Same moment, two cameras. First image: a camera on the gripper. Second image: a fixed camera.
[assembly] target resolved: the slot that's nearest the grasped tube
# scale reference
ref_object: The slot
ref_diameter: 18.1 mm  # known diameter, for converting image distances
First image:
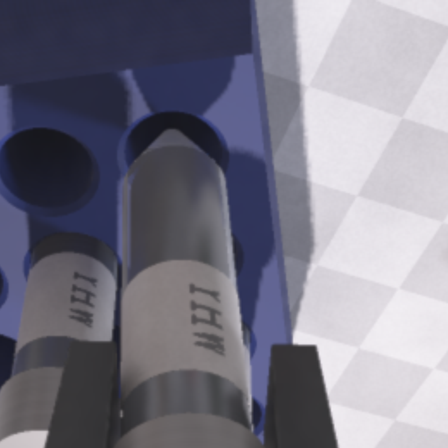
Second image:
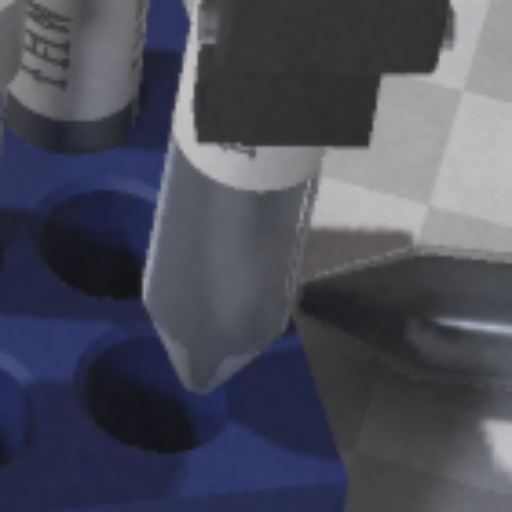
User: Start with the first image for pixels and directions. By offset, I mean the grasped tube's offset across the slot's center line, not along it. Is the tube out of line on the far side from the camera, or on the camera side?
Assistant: On the camera side, 5 mm.
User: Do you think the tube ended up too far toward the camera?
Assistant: Yes
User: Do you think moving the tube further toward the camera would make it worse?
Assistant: Yes
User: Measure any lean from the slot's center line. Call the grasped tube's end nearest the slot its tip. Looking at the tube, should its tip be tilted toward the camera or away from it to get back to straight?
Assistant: toward
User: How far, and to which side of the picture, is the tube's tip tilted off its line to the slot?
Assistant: 3° to the left
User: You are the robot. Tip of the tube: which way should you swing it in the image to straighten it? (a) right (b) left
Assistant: a
